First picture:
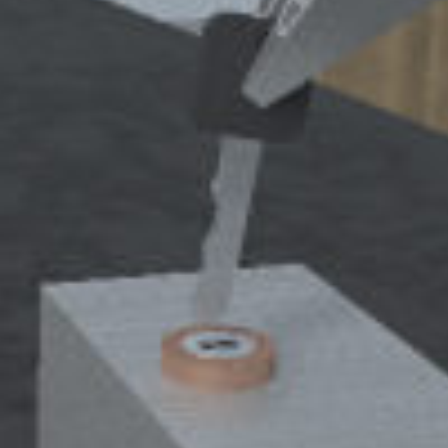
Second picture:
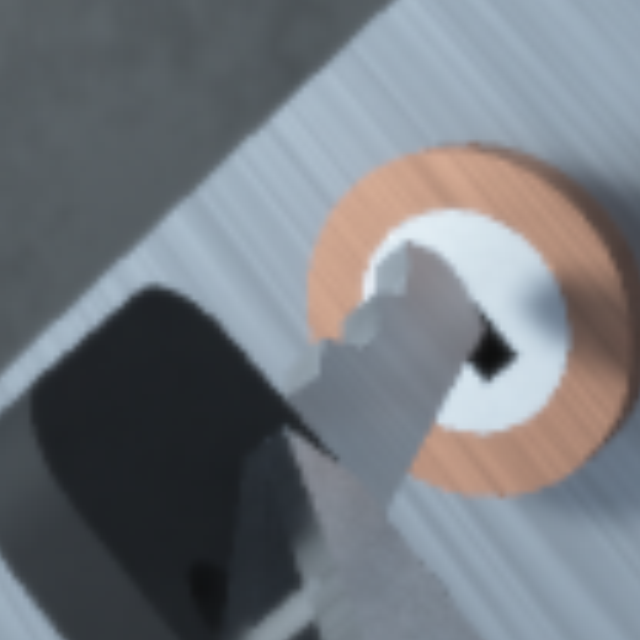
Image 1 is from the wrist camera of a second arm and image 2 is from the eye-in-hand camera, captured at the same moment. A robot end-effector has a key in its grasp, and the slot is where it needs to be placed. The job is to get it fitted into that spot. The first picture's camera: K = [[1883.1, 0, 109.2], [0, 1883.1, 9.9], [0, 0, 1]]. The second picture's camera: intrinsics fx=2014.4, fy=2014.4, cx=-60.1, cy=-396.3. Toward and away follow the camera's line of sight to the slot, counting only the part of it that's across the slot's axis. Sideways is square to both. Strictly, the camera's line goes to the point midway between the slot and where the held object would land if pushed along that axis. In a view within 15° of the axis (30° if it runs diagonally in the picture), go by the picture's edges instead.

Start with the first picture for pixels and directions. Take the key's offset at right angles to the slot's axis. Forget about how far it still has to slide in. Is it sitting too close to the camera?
No
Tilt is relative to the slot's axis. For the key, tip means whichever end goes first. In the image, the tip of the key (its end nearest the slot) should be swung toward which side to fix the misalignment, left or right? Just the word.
right
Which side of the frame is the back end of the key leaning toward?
Right
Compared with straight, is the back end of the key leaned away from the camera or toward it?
Away from the camera
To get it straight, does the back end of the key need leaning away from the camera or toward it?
Toward the camera
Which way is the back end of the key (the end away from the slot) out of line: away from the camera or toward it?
Away from the camera
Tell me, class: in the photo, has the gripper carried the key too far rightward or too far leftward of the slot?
It has carried it too far leftward.
